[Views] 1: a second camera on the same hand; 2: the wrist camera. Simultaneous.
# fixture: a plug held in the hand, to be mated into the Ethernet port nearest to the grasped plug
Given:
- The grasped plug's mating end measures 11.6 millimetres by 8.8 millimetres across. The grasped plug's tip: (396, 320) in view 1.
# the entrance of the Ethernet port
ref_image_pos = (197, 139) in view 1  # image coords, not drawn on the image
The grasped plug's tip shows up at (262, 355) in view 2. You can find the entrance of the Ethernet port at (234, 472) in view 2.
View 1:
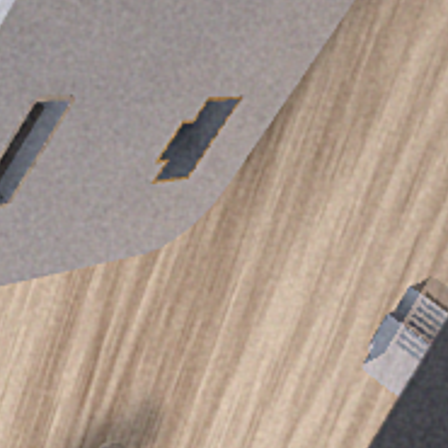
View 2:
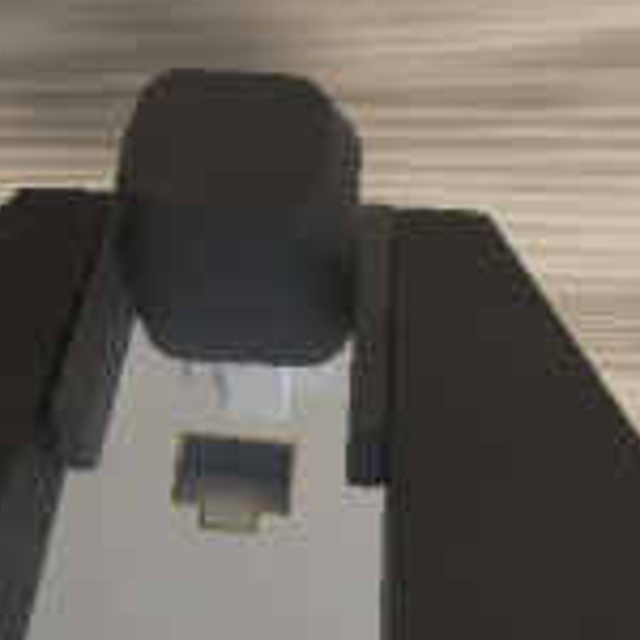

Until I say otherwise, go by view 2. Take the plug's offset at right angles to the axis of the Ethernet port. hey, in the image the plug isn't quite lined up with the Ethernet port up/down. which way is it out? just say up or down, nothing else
up
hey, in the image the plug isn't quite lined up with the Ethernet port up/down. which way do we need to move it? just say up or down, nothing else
down
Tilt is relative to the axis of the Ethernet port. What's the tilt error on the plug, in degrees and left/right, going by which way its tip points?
6° right
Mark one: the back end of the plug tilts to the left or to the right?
left
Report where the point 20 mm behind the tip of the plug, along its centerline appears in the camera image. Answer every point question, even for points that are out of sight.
(247, 257)
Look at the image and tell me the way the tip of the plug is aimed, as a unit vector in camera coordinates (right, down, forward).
[-0.01, 0.48, 0.88]
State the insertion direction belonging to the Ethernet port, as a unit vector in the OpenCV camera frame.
[-0.12, 0.48, 0.87]
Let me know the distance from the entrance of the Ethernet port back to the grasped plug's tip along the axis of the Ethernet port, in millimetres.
32 mm
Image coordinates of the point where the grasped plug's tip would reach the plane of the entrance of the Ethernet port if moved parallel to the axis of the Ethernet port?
(245, 454)
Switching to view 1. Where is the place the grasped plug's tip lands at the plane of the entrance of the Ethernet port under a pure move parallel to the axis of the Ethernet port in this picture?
(202, 144)
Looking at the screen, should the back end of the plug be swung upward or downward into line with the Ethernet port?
downward
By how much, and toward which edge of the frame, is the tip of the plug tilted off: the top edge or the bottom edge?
6° toward the bottom edge
